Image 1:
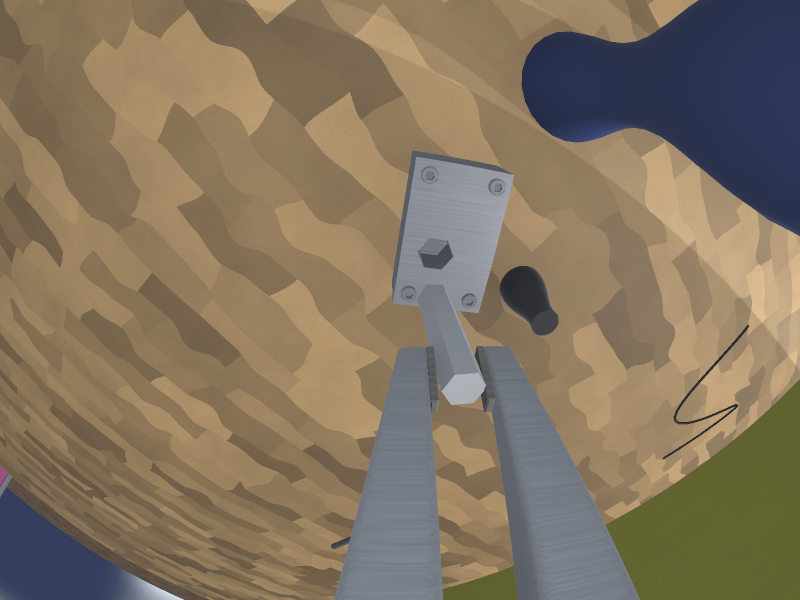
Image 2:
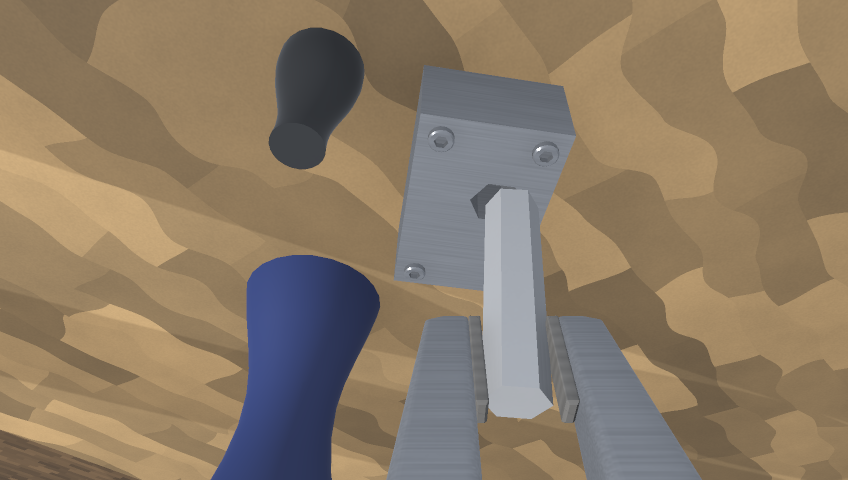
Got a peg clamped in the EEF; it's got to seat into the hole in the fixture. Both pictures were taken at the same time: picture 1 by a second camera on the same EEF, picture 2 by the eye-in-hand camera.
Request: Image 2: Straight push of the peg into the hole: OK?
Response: Not yet. Tilt the peg's rear end 3 degrees right, pivoting on its tip. Twist it 9 degrees clockwise, as seen from its rear end. Move the peg 3.5 mm left and 10.6 mm away from the camera. Then push it straight in.
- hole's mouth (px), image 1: (435, 254)
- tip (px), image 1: (433, 297)
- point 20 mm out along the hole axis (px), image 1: (442, 277)
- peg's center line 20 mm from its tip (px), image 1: (444, 328)
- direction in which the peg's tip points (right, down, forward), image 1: [-0.08, -0.48, 0.87]
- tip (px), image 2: (511, 206)
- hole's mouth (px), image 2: (496, 203)
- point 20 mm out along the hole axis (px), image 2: (501, 261)
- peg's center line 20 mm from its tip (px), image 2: (513, 274)
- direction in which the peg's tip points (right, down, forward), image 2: [0.08, -0.72, 0.69]
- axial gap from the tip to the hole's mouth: 13.5 mm
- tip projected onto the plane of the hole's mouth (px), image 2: (507, 168)
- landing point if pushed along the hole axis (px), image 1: (429, 280)
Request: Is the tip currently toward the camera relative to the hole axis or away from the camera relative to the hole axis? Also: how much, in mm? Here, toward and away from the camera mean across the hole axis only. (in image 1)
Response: 10.1 mm away
